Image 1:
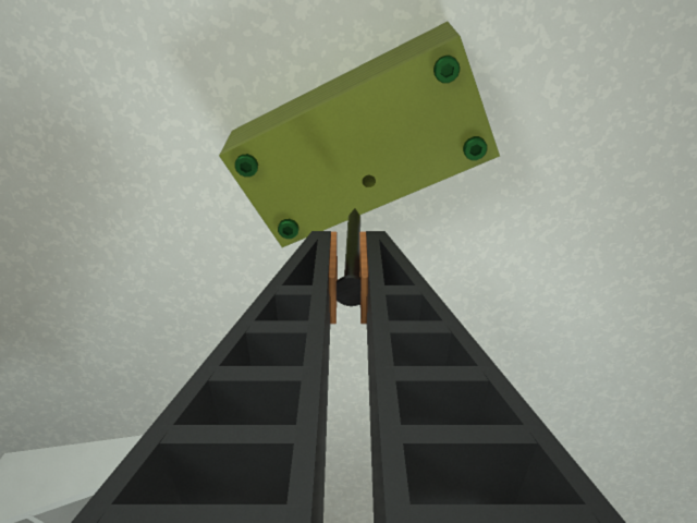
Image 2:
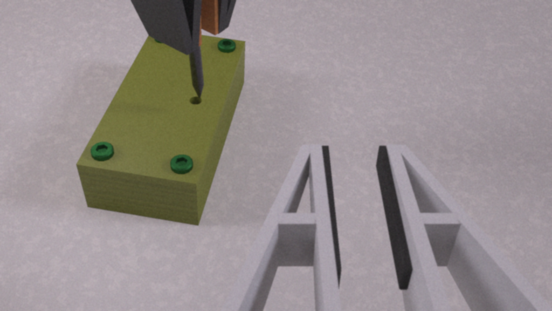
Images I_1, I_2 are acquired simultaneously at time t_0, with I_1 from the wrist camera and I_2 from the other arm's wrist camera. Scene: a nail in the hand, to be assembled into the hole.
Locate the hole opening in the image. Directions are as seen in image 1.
(368, 181)
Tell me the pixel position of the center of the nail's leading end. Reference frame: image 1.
(354, 208)
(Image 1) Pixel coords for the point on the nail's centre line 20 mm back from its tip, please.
(353, 247)
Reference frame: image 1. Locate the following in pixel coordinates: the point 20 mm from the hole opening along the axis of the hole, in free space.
(371, 218)
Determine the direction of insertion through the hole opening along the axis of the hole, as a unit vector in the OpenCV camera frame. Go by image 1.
[0.00, -0.59, 0.81]
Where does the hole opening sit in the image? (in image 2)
(195, 100)
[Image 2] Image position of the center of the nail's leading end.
(199, 97)
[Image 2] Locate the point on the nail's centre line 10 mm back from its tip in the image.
(196, 70)
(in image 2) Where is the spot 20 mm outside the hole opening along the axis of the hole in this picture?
(193, 46)
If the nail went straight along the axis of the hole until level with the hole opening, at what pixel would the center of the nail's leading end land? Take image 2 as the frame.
(200, 114)
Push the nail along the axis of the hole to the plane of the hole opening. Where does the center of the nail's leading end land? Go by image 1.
(354, 197)
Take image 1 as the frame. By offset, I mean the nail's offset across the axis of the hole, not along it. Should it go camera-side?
Yes.
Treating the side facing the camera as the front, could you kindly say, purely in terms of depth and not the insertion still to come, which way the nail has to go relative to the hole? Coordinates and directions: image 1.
Toward the front
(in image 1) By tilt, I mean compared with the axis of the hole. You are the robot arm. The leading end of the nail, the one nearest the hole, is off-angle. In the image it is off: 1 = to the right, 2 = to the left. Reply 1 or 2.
1
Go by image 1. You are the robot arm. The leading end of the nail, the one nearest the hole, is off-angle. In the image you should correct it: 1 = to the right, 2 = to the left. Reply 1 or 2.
2
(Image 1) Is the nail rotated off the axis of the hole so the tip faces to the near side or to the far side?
Far side
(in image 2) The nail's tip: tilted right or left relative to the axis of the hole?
Right
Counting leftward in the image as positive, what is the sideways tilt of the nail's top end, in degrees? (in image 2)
3°
